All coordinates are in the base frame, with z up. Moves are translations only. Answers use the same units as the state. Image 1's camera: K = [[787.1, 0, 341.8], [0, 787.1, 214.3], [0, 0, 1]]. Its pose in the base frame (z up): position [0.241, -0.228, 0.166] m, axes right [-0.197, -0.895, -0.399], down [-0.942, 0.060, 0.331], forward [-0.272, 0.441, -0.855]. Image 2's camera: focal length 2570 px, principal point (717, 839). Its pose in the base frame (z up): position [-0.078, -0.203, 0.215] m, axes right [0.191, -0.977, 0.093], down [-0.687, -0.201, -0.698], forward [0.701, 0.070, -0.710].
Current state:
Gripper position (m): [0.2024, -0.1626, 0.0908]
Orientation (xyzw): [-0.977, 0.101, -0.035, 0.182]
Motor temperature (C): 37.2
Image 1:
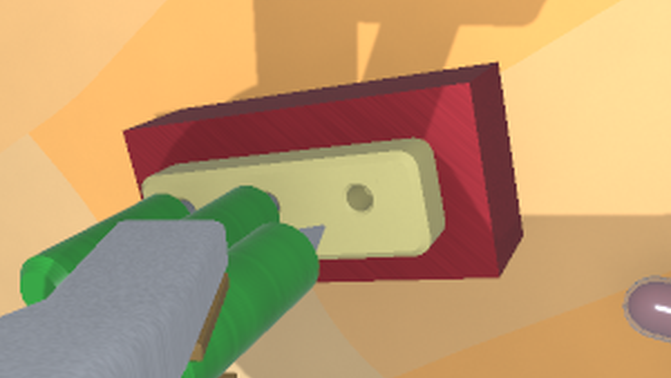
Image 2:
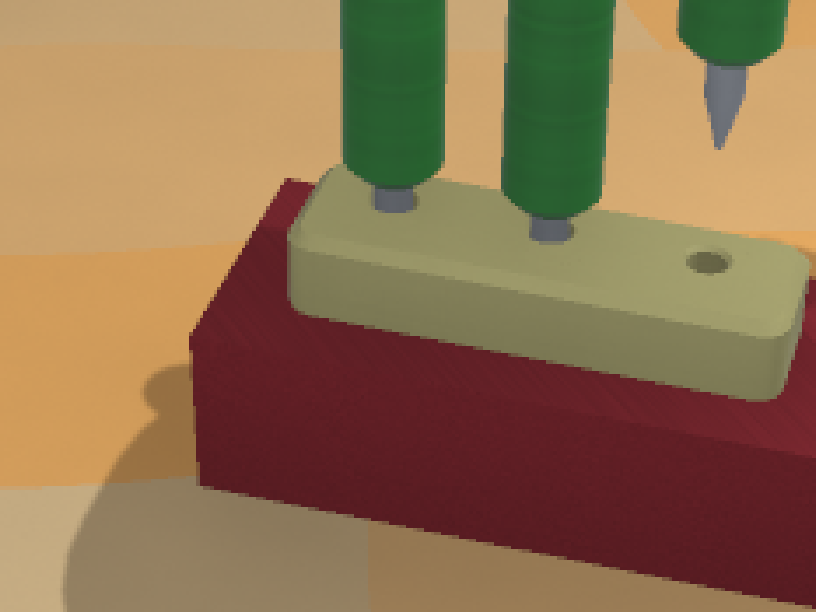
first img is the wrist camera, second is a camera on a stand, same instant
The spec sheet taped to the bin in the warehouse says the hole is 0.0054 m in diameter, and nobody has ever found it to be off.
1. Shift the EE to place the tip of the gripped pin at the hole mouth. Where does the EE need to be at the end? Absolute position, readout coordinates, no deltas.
[0.2023, -0.1626, 0.0752]
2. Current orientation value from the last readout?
[-0.977, 0.101, -0.035, 0.182]
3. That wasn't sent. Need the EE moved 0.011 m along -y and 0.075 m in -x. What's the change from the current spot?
[-0.0750, -0.0110, 0.0000]
